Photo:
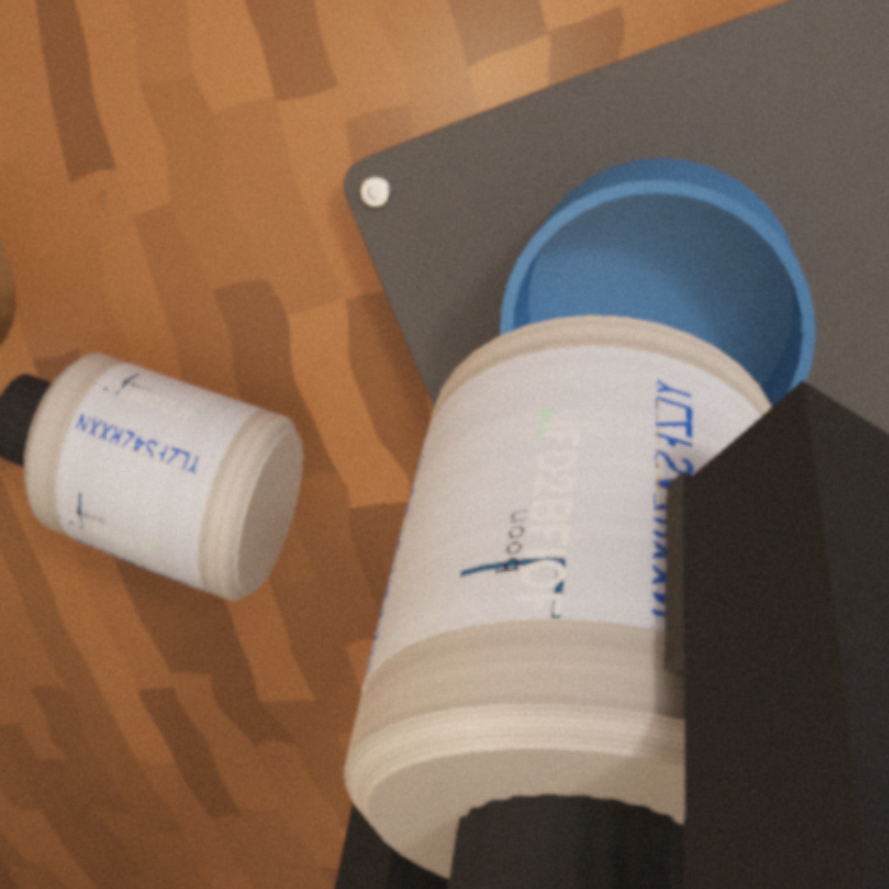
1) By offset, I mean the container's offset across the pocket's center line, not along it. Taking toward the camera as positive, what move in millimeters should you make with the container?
-2.4 mm

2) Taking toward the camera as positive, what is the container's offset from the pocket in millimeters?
2.4 mm

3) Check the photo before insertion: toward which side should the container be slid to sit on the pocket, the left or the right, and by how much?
The right, 3.9 mm

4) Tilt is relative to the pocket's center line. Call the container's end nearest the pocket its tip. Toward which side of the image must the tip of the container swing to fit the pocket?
Right

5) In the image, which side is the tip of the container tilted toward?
Left

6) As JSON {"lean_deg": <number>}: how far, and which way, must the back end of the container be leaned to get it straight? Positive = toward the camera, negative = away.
{"lean_deg": 20}

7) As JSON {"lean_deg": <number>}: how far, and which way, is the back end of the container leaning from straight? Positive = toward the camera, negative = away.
{"lean_deg": -20}
